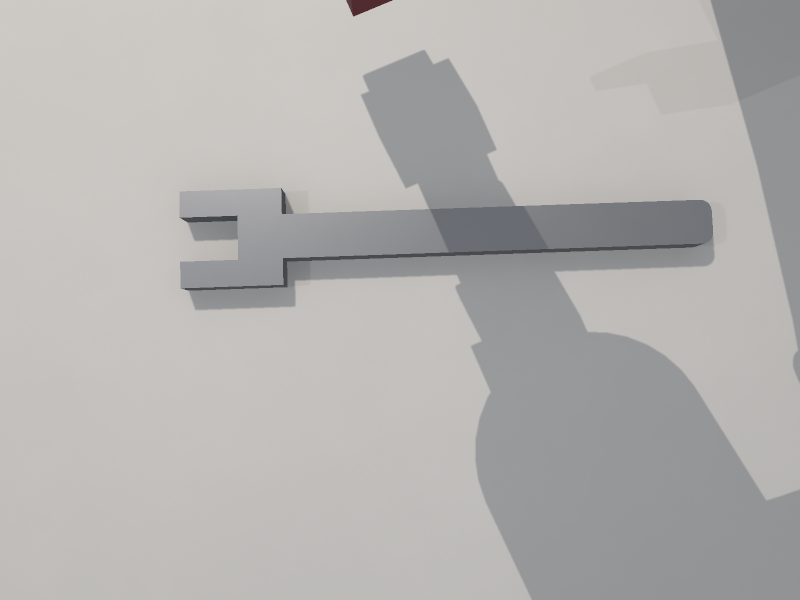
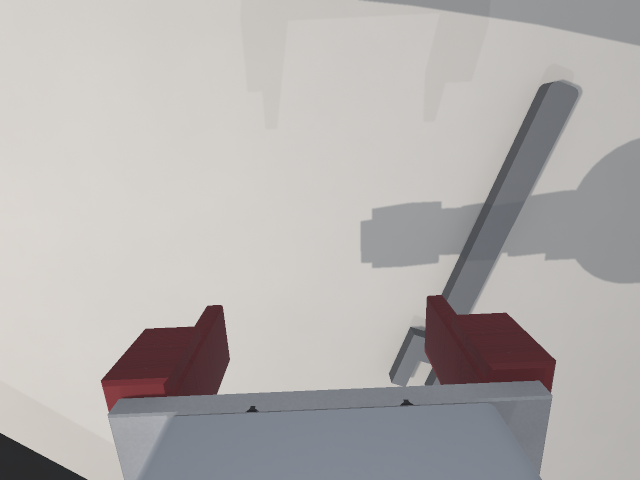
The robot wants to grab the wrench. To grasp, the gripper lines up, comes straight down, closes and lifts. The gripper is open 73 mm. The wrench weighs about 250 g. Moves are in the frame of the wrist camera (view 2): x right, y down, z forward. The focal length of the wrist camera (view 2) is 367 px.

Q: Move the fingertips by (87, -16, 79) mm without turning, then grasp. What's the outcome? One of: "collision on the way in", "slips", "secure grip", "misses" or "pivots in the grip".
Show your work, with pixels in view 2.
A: Open fingertips: (410, 270) and (536, 265)
Their height above the table: 6 mm
Way in: clear.
The fingers overlap it by 3 mm from their tips.
Width at the pads: 25 mm
Once gripped, the pads press on it head-on.
Weight: about 250 g
Center of mass: (472, 267), 0 mm horizontally from the middle of where it's gripped
The pads can hold that.
Answer: secure grip

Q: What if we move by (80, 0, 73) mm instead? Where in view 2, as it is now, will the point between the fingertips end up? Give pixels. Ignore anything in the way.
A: (465, 297)

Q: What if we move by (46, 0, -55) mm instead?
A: (540, 390)

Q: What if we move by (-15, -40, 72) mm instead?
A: (297, 226)

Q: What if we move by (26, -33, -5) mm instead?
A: (400, 237)
